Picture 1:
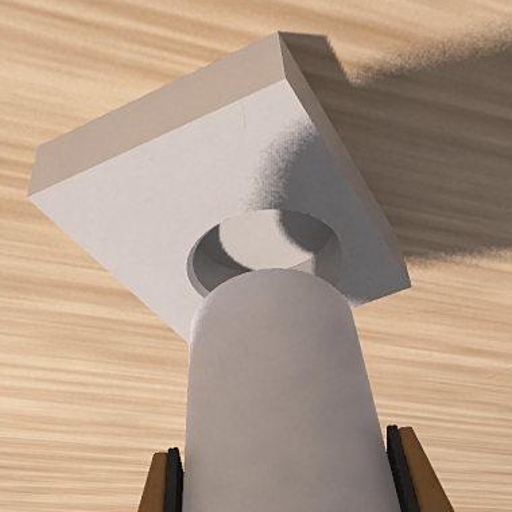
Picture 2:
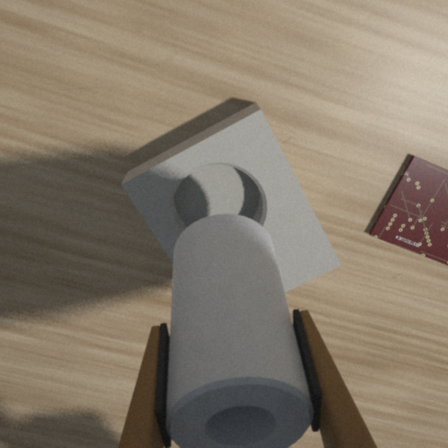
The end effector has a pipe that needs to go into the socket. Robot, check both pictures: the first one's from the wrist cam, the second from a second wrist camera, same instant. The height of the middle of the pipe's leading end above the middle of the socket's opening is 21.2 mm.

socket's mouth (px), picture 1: (268, 265)
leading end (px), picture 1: (272, 333)
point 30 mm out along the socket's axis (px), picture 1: (281, 391)
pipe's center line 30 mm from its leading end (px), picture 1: (286, 469)
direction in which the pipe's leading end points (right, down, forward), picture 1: [-0.06, -0.51, 0.86]
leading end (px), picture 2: (223, 253)
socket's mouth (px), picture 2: (217, 209)
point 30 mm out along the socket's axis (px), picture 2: (221, 250)
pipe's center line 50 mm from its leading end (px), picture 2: (239, 415)
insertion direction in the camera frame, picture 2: [-0.04, -0.30, 0.95]
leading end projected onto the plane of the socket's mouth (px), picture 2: (221, 224)
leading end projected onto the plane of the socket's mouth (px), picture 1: (263, 248)

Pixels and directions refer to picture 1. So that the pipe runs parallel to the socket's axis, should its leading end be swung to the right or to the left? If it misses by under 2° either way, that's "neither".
neither

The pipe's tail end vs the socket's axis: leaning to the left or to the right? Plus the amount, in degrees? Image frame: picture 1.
left, 0.1°

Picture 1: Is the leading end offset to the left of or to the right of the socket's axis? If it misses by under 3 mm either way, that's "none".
none

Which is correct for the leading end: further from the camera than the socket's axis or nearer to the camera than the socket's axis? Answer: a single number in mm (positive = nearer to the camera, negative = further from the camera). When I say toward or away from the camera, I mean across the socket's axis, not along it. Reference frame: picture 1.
5.8

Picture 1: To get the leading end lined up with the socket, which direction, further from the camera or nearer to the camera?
further

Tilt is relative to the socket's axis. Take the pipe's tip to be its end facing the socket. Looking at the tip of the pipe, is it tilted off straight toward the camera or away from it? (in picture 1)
Away
